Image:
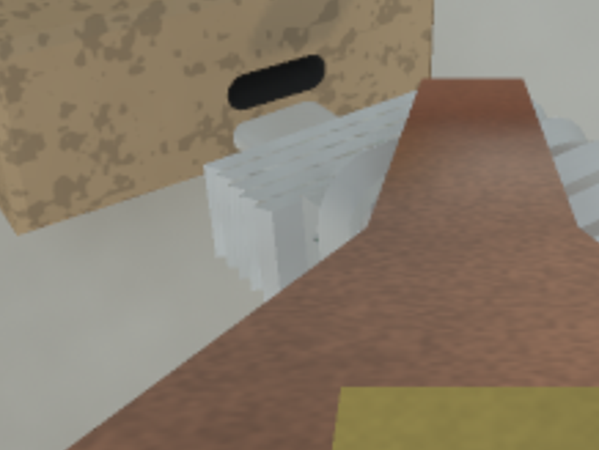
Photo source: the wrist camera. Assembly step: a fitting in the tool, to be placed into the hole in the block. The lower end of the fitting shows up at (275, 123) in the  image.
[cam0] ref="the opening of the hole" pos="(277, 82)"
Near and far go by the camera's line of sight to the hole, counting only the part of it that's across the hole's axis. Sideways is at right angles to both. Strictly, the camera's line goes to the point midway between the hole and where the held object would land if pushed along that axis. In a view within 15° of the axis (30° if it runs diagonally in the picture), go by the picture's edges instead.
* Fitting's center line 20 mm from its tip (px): (354, 180)
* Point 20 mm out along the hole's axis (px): (349, 147)
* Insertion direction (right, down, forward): [-0.59, -0.50, 0.63]
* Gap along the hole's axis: 7.2 mm
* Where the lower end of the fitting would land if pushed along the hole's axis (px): (252, 100)
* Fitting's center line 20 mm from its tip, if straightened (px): (349, 195)

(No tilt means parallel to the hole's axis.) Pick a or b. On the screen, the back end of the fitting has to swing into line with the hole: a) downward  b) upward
a

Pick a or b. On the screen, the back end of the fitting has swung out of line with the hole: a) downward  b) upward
b

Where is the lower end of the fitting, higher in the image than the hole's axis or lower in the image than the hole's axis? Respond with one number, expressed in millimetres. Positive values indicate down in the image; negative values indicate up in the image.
4.5

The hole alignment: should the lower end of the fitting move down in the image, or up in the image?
Up

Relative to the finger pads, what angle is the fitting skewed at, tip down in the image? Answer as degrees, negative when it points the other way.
0
